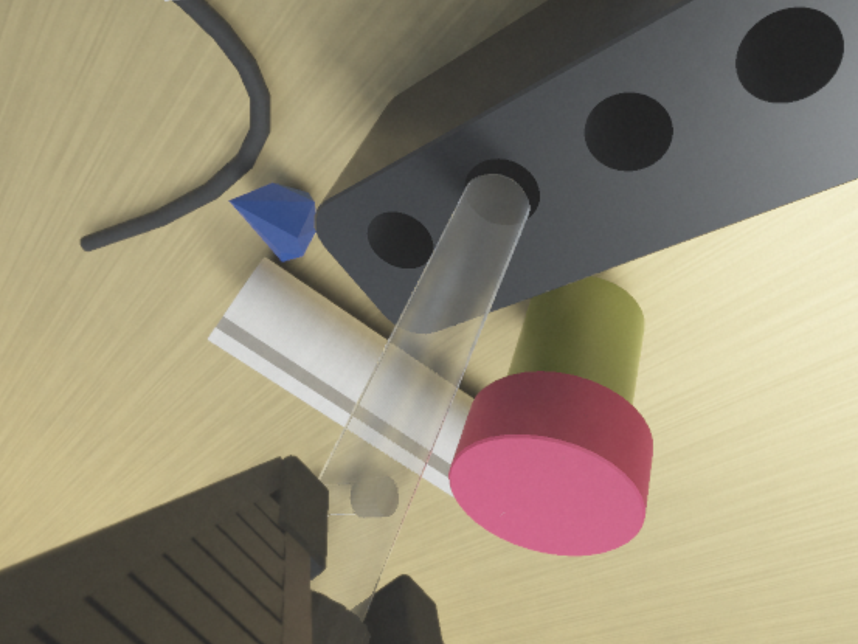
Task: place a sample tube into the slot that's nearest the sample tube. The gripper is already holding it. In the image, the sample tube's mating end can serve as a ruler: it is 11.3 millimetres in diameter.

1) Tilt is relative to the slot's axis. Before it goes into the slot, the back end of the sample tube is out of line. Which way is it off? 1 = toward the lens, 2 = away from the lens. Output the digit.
2
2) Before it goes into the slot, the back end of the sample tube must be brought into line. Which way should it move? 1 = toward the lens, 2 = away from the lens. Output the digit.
1
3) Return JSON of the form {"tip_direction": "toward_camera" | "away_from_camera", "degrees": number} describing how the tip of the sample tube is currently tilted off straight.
{"tip_direction": "toward_camera", "degrees": 4}
